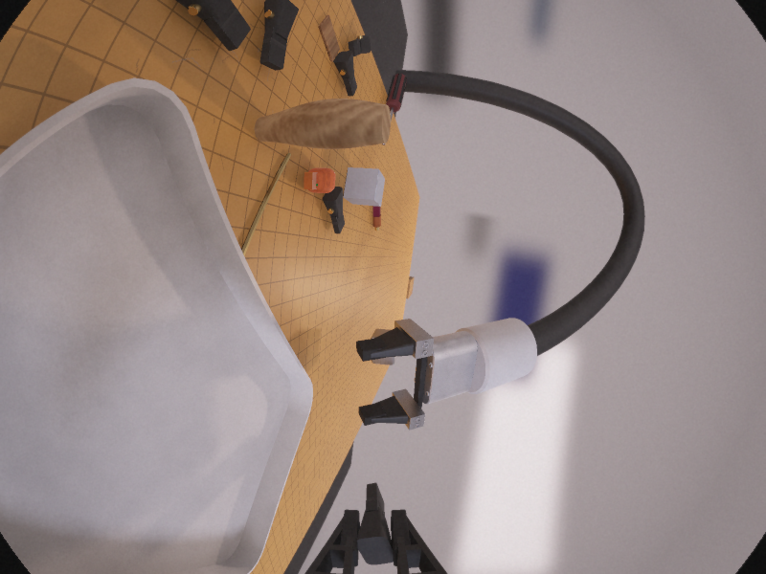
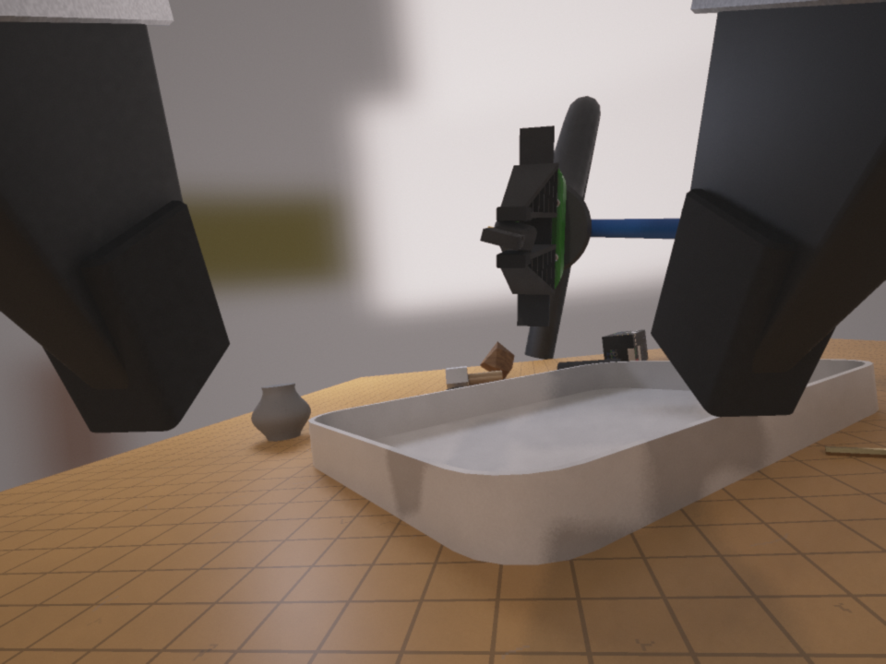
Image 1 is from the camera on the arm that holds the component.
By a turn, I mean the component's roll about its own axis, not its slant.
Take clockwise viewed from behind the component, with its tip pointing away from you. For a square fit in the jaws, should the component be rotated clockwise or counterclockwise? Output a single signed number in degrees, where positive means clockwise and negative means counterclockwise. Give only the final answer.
15

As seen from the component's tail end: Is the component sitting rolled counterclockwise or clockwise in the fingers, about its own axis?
Counterclockwise

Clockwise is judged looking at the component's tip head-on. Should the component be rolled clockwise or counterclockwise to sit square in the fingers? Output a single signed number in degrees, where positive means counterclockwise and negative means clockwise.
15

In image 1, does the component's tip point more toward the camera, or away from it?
Away
